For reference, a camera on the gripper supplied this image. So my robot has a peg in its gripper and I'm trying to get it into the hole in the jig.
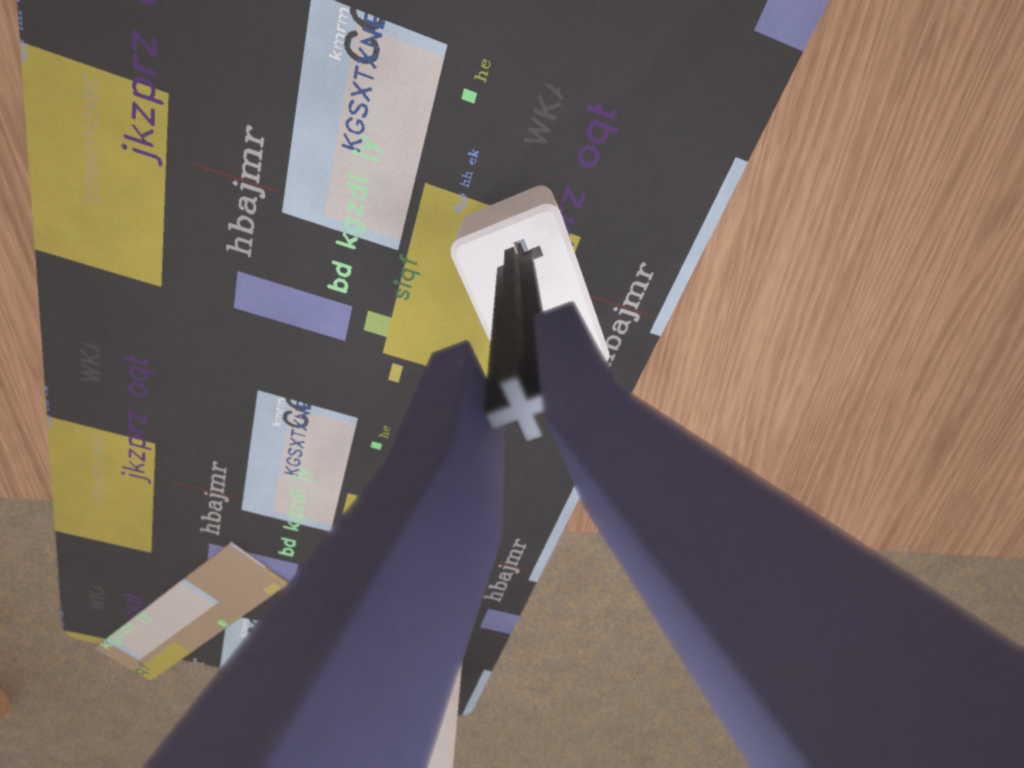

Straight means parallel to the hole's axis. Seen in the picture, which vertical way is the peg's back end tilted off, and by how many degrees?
Up, 2°
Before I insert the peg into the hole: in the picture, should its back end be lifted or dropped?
Dropped
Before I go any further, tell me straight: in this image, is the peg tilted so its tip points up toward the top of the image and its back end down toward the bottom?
No
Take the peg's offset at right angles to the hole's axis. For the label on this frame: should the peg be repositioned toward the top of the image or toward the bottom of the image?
Bottom
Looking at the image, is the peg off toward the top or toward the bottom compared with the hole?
It's off toward the top of the image.
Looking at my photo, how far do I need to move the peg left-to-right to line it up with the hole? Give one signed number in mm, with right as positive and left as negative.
+3.0 mm
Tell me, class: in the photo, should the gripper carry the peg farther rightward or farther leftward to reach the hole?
It should carry it farther rightward.
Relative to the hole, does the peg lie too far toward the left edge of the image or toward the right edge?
It lies too far toward the left edge.
